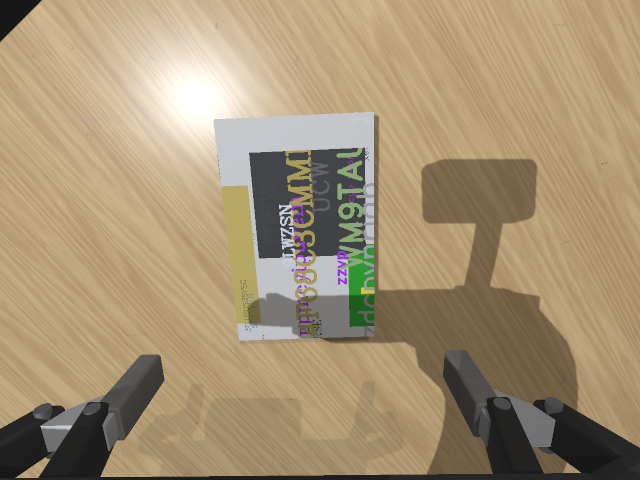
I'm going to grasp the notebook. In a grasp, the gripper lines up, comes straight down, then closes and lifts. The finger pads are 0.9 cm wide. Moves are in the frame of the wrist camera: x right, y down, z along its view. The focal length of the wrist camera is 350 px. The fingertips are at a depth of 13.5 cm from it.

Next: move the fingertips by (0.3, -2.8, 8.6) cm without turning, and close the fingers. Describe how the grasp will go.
The fingers miss it, and close on air.

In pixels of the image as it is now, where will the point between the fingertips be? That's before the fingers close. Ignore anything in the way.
(314, 272)

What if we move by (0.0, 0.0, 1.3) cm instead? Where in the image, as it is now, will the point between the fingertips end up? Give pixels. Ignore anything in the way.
(303, 354)

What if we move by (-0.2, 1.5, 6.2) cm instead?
(304, 351)

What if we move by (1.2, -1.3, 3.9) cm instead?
(329, 311)
